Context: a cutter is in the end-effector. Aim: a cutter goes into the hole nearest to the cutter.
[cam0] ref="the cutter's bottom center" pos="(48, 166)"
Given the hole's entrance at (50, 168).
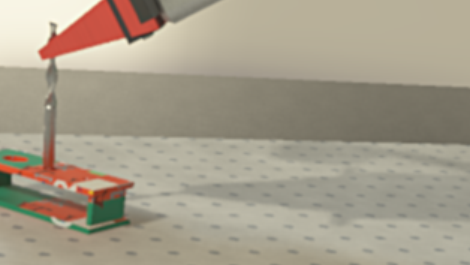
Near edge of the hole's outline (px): (49, 170)
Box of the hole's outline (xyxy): [42, 166, 57, 170]
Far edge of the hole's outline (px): (50, 166)
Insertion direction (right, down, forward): [-0.09, 0.96, 0.28]
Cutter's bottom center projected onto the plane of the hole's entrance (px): (48, 169)
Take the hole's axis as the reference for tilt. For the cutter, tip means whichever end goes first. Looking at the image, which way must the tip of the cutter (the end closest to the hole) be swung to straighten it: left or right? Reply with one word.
left
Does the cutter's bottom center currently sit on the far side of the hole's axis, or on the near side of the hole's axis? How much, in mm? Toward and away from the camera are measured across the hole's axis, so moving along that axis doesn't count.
Can't tell exactly from this view: probably between 9 mm to the near side and 6 mm to the far side. A closer look or another angle would help.
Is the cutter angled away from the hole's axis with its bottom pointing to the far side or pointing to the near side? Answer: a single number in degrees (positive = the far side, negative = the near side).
15.3
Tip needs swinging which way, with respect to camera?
Toward the camera.
